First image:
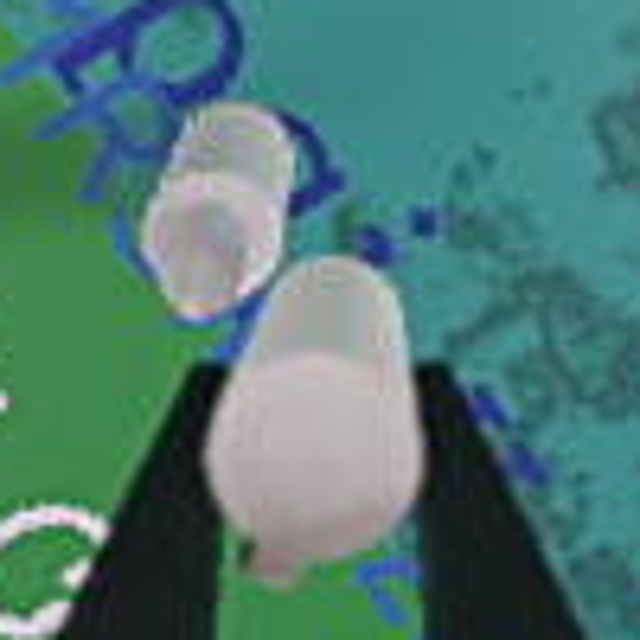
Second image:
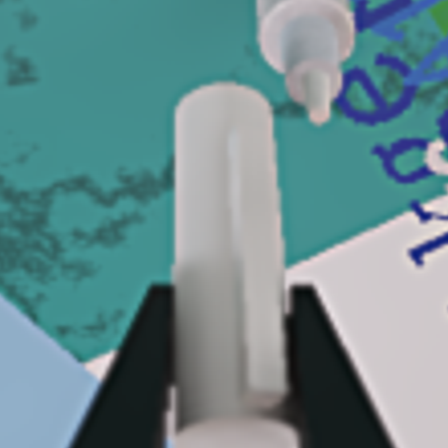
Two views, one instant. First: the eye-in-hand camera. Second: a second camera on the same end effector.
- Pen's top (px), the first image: (192, 308)
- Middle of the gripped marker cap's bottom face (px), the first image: (332, 323)
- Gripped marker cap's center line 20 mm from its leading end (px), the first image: (325, 376)
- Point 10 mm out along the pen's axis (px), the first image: (179, 356)
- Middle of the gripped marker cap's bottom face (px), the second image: (223, 116)
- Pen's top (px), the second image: (319, 115)
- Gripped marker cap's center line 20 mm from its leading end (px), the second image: (228, 257)
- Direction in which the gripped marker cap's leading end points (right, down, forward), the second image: [-0.03, -0.77, 0.64]
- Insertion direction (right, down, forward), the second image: [-0.02, -0.63, 0.78]
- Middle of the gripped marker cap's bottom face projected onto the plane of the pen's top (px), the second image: (223, 110)
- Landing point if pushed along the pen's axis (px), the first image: (332, 318)
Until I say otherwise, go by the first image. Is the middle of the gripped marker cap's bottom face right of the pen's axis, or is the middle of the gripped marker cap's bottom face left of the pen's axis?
Right
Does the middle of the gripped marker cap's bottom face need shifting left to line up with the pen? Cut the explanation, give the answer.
Yes
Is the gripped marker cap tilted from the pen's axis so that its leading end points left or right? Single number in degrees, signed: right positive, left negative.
3
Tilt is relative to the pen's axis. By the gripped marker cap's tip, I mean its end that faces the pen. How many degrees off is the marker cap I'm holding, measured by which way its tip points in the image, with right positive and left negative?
3°
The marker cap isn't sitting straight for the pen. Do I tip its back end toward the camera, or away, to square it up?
Away
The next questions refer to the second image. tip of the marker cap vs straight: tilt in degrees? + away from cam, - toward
-12°
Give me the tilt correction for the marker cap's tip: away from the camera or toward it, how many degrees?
Away from the camera, 12°
